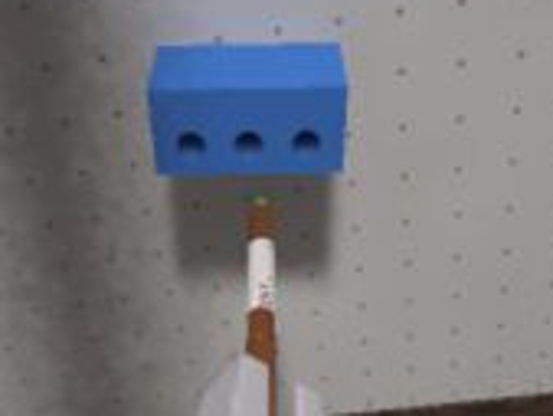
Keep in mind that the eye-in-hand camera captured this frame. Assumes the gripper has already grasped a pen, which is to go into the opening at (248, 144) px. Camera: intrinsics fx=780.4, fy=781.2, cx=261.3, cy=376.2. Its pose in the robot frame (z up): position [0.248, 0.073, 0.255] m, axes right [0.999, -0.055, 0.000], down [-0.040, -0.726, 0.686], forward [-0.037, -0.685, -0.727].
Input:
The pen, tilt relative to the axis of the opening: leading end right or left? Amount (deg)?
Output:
0.0 degrees
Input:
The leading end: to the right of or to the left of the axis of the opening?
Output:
right
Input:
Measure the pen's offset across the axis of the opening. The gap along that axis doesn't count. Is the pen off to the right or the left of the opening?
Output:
It's off to the right.
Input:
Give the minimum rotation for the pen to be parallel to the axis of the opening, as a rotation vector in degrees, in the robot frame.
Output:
[0, 0, 0]
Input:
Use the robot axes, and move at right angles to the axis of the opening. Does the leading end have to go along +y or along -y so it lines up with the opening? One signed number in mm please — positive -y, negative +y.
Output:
-13
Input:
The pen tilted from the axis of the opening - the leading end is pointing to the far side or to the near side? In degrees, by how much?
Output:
0.0 degrees
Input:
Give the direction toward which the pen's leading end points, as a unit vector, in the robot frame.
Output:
[0.00, 0.00, -1.00]
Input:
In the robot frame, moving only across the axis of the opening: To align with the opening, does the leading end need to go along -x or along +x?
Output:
-x
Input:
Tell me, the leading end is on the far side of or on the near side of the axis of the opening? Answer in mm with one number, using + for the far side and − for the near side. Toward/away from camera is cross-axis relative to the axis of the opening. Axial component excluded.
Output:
+13
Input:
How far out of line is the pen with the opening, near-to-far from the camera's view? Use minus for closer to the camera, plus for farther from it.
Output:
+13 mm
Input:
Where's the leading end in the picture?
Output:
(261, 197)
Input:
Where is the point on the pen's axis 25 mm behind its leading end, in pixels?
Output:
(261, 243)
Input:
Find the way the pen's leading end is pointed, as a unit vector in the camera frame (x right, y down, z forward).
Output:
[0.00, -0.69, 0.73]
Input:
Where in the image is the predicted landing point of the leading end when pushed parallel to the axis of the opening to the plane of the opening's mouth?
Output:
(261, 183)
